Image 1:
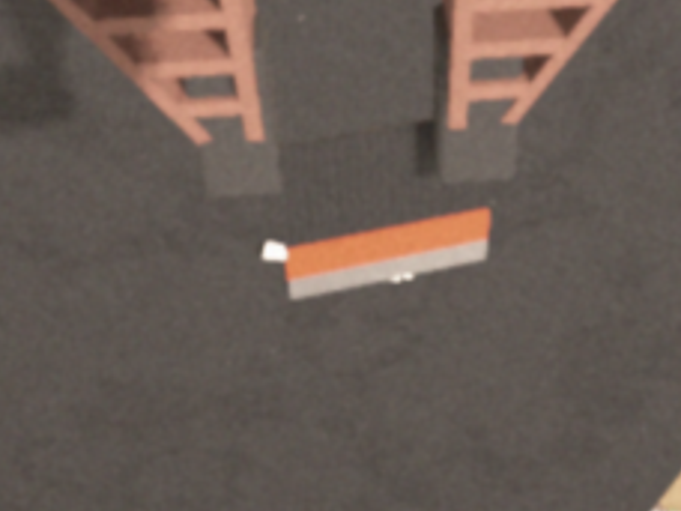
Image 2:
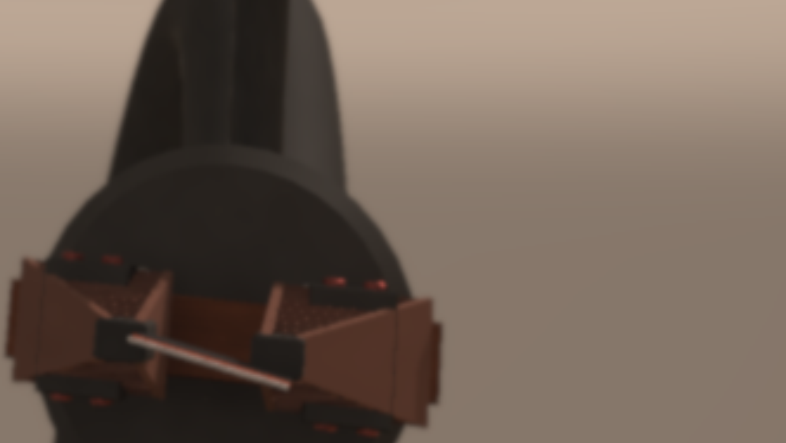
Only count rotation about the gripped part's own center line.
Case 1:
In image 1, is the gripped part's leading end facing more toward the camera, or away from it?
away
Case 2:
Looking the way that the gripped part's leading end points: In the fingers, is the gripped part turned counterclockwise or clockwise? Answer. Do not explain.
counterclockwise
